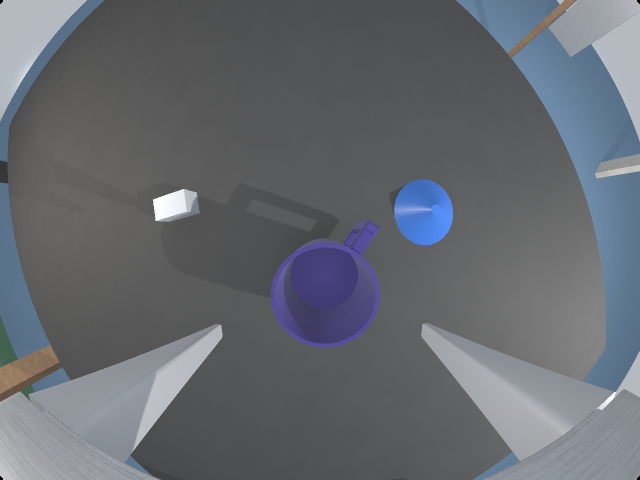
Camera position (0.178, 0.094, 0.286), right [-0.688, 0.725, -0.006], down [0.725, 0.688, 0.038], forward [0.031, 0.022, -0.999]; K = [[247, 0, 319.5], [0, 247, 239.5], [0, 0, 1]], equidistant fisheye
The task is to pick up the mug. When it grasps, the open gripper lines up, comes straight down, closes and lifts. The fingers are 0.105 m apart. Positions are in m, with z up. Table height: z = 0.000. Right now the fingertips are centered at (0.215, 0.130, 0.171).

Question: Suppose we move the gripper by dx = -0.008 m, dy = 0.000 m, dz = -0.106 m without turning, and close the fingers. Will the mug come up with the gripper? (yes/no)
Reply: yes

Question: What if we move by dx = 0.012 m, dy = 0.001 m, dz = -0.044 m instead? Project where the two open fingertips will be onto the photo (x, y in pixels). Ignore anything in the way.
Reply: (236, 318) and (386, 319)
